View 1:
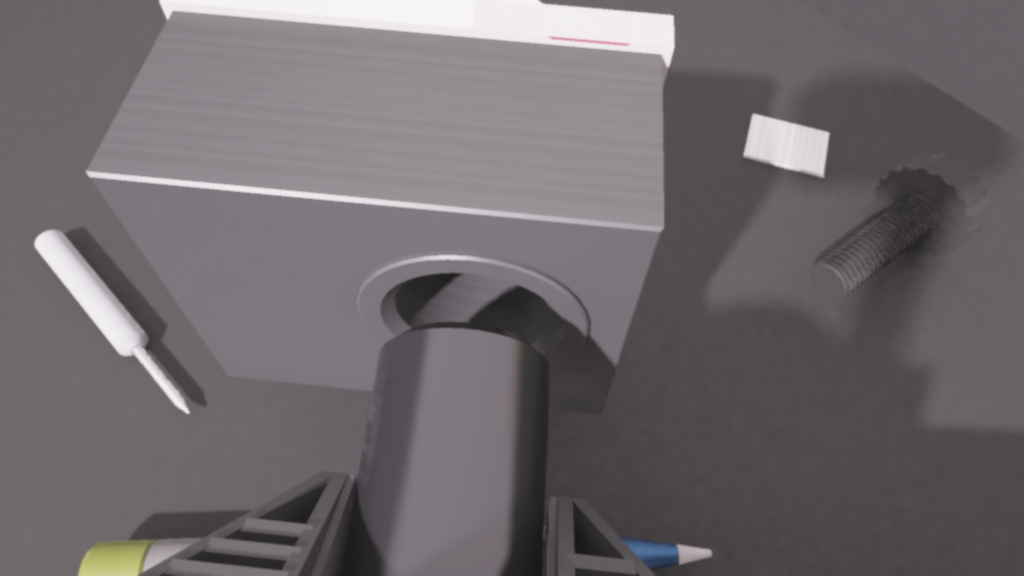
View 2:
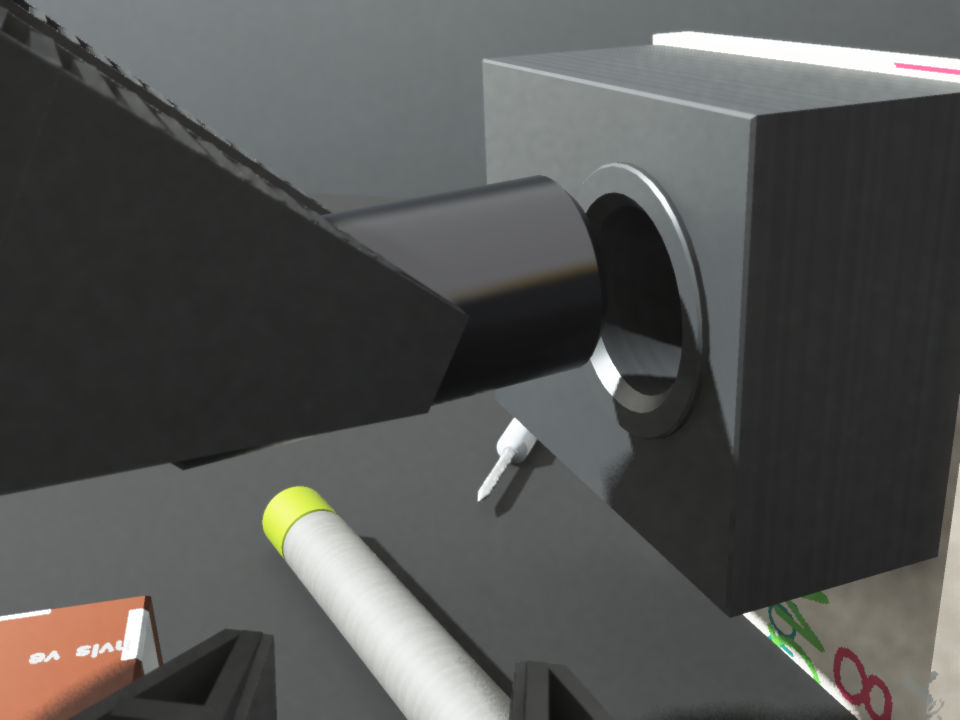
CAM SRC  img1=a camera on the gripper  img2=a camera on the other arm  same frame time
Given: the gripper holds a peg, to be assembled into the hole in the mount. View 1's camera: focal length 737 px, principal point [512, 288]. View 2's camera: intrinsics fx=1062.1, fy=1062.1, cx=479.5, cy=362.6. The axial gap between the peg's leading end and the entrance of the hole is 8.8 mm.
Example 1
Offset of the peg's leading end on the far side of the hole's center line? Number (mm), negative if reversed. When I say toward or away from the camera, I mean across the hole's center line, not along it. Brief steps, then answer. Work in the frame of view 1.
View 1: tip at [466, 354], hole at [472, 324]
View 2: tip at [566, 270], hole at [622, 303]
Let g be the gap along the axis, d the offset away from view 1's camera, and s the offset to the right in view 1
s ≈ -0.2 mm
In view 1 it looks 4.7 mm out along the axis: 0.88 g + 0.48 d = 4.7
In view 2 it looks -5.6 mm across the axis (down is positive): 0.9 d + 0.44 s = -5.6
Solving: g = 8.7 mm, d = -6.1 mm
Final answer: -6.1
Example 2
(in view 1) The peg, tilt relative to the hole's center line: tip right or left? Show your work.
Tip at [466, 354]
20 mm back along its center line: [452, 486]
If it were straight, that would be at [446, 484]
The difference has a component of 5.6 px right
At about 7.28 px/mm, that's 5.6 / 7.28 = 0.8 mm
Its back end leans asin(0.8 / 20) = 2° that way, so its tip points left
Final answer: left
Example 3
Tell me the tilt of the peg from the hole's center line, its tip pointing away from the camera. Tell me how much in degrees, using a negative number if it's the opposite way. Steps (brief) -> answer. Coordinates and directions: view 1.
Tip at [466, 354]
20 mm back along its center line: [452, 486]
If it were straight, that would be at [446, 484]
The difference has a component of 1.9 px away from the camera
At about 2.16 px/mm, that's 1.9 / 2.16 = 0.9 mm
Its back end leans asin(0.9 / 20) = 3° that way, so its tip points toward the camera
Final answer: -3
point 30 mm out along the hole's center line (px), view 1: [445, 505]
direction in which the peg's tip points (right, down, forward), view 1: [0.07, -0.87, 0.49]
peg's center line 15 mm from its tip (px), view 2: [461, 293]
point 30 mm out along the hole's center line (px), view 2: [415, 339]
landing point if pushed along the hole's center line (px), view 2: [624, 261]
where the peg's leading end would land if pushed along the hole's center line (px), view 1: [473, 305]
